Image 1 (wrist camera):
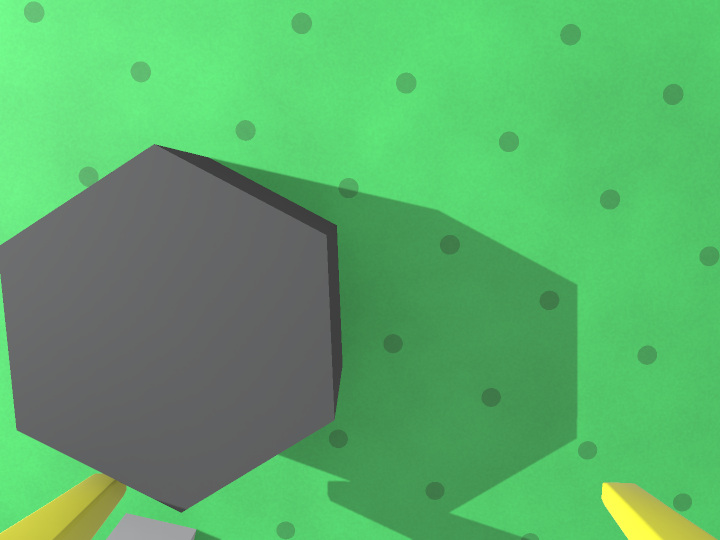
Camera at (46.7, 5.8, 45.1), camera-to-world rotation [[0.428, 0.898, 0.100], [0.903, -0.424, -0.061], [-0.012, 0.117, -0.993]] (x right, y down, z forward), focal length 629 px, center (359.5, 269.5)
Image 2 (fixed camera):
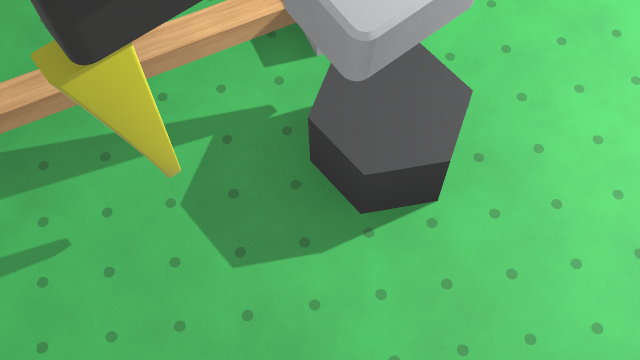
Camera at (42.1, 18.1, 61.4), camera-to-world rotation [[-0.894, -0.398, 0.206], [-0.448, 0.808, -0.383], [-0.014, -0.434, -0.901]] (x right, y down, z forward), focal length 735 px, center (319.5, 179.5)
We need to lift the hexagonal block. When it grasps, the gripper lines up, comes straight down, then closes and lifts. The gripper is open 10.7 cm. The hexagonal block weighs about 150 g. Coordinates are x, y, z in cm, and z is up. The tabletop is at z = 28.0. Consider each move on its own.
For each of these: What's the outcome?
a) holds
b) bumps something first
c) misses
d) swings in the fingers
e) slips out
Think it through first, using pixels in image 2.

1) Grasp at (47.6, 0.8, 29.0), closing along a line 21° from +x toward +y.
Open fingertips: (279, 130) and (492, 146)
Their height above the table: 1.0 cm
Way in: clear.
The fingers overlap it by 3.3 cm from their tips.
Width at the pads: 7.0 cm
Once gripped, the pads press on it about 15° from head-on.
Weight: about 150 g
Center of mass: (387, 127), 0.2 cm horizontally from the middle of where it's gripped
The pads can hold that.
Answer: a

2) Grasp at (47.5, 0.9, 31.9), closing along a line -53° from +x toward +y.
Open fingertips: (366, 19) and (416, 214)
Their height above the table: 3.9 cm
Way in: clear.
The fingers overlap it by 0.5 cm from their tips.
Width at the pads: 6.7 cm
Once gripped, the pads press on it head-on.
Weight: about 150 g
Center of mass: (387, 127), 0.1 cm horizontally from the middle of where it's gripped
The pads can hold that.
Answer: a

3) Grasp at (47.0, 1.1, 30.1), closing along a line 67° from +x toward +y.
Open fingertips: (309, 202) and (471, 76)
Their height above the table: 2.1 cm
Way in: clear.
The fingers overlap it by 2.3 cm from their tips.
Width at the pads: 6.7 cm
Once gripped, the pads press on it head-on.
Weight: about 150 g
Center of mass: (387, 127), 0.6 cm horizontally from the middle of where it's gripped
The pads can hold that.
Answer: a
